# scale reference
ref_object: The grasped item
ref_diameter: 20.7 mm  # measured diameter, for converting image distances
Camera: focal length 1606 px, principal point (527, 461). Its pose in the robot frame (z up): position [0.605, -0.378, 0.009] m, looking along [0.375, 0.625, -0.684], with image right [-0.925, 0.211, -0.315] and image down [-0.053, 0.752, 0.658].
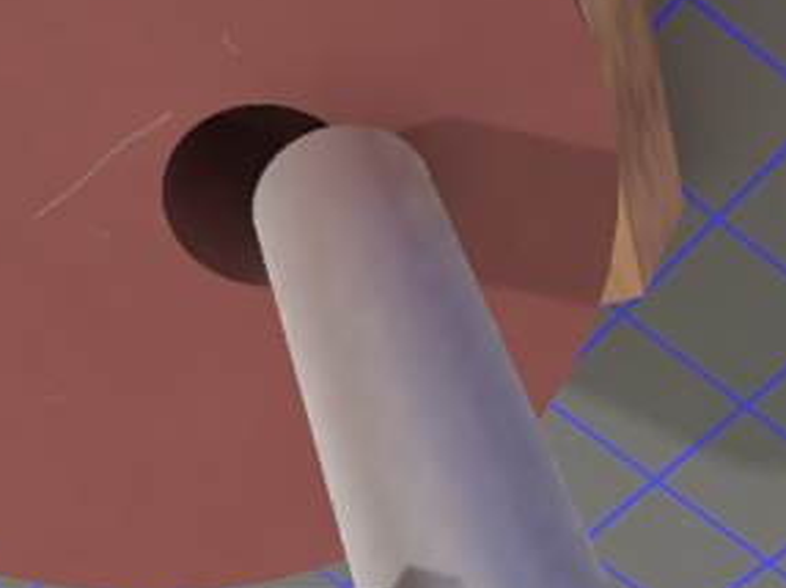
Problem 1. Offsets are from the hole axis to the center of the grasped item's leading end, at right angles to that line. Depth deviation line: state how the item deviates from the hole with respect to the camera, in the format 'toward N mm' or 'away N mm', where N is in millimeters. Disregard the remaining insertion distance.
toward 3.4 mm
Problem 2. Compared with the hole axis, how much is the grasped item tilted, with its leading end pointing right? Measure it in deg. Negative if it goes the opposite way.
-10
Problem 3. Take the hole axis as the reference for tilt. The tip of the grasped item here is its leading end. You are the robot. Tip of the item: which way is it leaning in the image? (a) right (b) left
b
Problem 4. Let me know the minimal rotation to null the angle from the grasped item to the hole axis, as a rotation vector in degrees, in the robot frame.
[5, 9, 2]
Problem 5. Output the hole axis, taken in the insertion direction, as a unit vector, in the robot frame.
[0.42, 0.00, -0.91]
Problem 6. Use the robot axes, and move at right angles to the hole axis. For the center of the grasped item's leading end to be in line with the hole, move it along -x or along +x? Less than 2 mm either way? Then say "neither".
+x
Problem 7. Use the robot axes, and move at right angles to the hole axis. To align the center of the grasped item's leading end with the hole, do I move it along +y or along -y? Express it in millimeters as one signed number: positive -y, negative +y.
-0.6
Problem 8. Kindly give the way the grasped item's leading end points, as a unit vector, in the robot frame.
[0.55, -0.09, -0.83]
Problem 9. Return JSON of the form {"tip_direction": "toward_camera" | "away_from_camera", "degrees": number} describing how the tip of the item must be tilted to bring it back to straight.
{"tip_direction": "away_from_camera", "degrees": 2}
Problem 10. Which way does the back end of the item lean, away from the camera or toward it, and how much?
Away from the camera, 2 degrees.
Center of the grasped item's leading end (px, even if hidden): (340, 196)
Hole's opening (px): (267, 198)
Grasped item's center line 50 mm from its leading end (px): (441, 477)
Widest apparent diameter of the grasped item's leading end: 144 px
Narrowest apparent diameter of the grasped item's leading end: 123 px
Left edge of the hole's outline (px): (161, 195)
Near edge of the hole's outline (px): (267, 103)
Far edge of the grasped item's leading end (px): (338, 257)
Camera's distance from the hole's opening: 19.5 cm
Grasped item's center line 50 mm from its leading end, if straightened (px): (346, 465)
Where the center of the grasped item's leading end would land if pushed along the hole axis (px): (340, 176)
